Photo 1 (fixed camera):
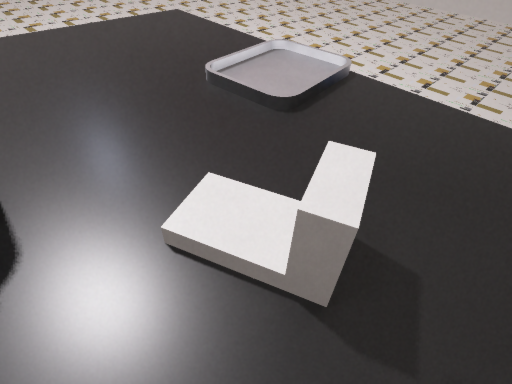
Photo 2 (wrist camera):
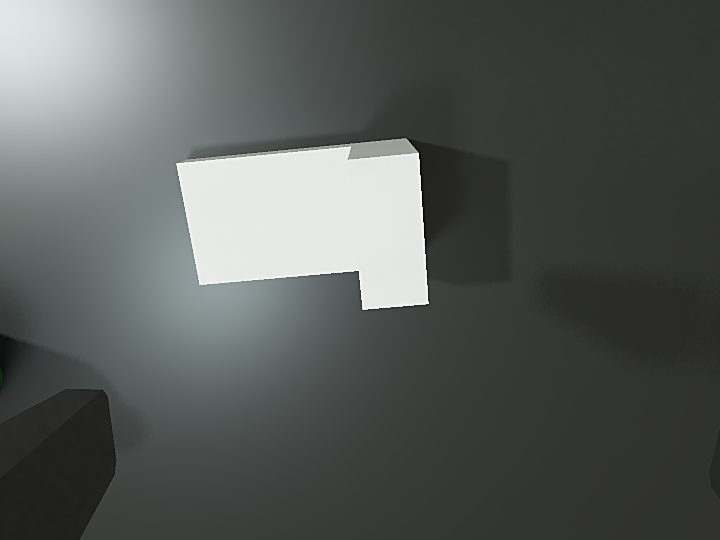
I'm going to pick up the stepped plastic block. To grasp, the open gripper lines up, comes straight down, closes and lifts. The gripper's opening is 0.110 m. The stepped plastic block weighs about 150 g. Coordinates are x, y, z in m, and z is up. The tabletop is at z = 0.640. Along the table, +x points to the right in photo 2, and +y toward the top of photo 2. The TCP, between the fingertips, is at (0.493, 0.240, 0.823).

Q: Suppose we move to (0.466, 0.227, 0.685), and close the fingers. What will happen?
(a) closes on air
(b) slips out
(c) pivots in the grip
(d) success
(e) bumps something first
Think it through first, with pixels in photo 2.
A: Open fingertips: (190, 268) and (450, 273)
Their height above the table: 0.045 m
Way in: clear.
The fingers overlap it by 0.021 m from their tips.
Width at the pads: 0.026 m
Once gripped, the pads press on it head-on.
Weight: about 150 g
Center of mass: (337, 215), 0.032 m horizontally from the middle of where it's gripped
The pads can hold that.
Answer: d

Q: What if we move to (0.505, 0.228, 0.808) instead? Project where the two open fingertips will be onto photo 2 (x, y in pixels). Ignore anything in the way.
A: (204, 439) and (718, 449)

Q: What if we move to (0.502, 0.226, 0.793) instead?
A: (210, 409) and (667, 418)
